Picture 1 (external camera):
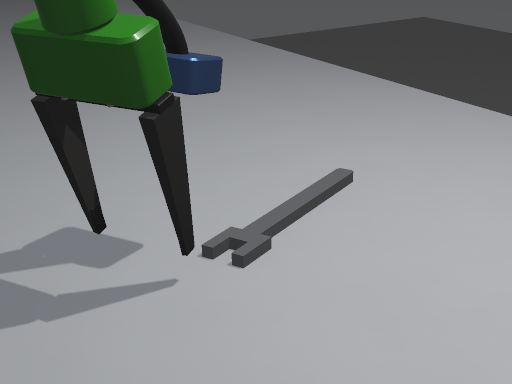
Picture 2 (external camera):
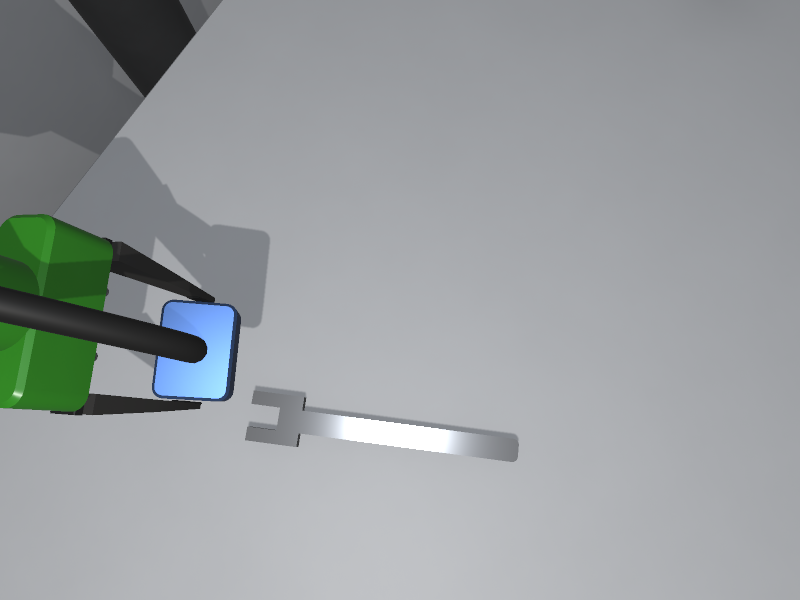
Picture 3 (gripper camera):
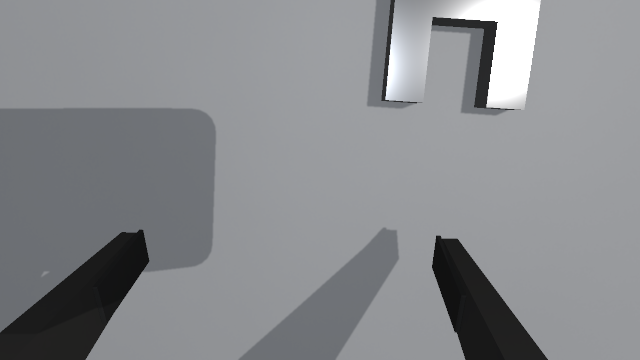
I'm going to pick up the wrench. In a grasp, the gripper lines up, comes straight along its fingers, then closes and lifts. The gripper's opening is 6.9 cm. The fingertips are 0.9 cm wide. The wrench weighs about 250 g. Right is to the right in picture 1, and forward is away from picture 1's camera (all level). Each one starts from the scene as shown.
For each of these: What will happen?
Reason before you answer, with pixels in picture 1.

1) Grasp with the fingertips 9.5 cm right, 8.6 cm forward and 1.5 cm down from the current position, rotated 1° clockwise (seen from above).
Open fingertips: (242, 202) and (320, 219)
Their height above the table: 0.7 cm
Way in: clear.
The fingers overlap it by 0.4 cm from their tips.
Width at the pads: 1.5 cm
Once gripped, the pads press on it head-on.
Weight: about 250 g
Center of mass: (286, 214)
The pads can hold that.
Answer: It's held firmly, and lifts cleanly.

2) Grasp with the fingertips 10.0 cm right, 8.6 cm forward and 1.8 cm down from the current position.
Open fingertips: (248, 205) and (326, 221)
Their height above the table: 0.4 cm
Way in: clear.
The fingers overlap it by 0.6 cm from their tips.
Width at the pads: 1.5 cm
Once gripped, the pads press on it head-on.
Weight: about 250 g
Center of mass: (286, 214)
The pads can hold that.
Answer: It's held firmly, and lifts cleanly.

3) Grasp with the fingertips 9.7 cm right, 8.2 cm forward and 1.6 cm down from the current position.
Open fingertips: (245, 205) and (323, 222)
Their height above the table: 0.6 cm
Way in: clear.
The fingers overlap it by 0.5 cm from their tips.
Width at the pads: 1.5 cm
Once gripped, the pads press on it head-on.
Weight: about 250 g
Center of mass: (286, 214)
The pads can hold that.
Answer: It's held firmly, and lifts cleanly.

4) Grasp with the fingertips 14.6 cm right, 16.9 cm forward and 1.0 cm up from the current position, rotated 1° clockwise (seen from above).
Open fingertips: (300, 140) and (373, 152)
Their height above the table: 3.1 cm
Way in: clear.
Between the pads: nothing. They close 2.2 cm short of it.
Answer: The fingers miss it, and close on air.

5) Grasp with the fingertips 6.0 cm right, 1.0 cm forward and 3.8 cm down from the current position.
Open fingertips: (193, 272) and (277, 294)
Their height above the table: -1.6 cm
Way in: a finger hits the table at (272, 279).
Answer: A finger hits the table on the way in.

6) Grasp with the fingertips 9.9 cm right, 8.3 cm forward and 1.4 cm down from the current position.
Open fingertips: (246, 202) and (325, 218)
Their height above the table: 0.8 cm
Way in: clear.
The fingers overlap it by 0.3 cm from their tips.
Width at the pads: 1.5 cm
Once gripped, the pads press on it head-on.
Weight: about 250 g
Center of mass: (286, 214)
The pads can hold that.
Answer: It's held firmly, and lifts cleanly.
